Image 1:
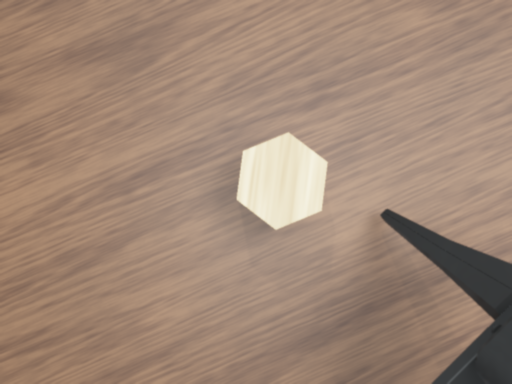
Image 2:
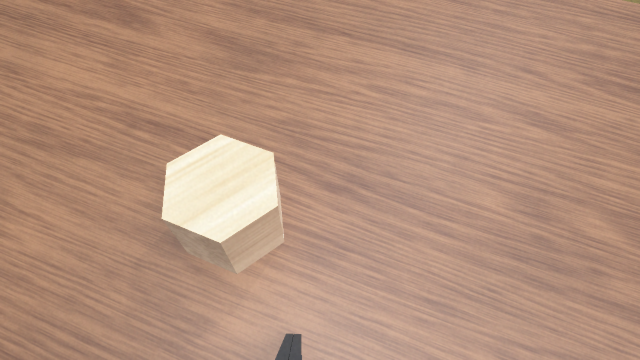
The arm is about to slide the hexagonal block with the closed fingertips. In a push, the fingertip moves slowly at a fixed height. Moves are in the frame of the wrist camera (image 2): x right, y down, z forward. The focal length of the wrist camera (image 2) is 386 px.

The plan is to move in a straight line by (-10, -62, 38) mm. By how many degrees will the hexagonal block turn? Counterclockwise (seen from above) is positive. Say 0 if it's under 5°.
39
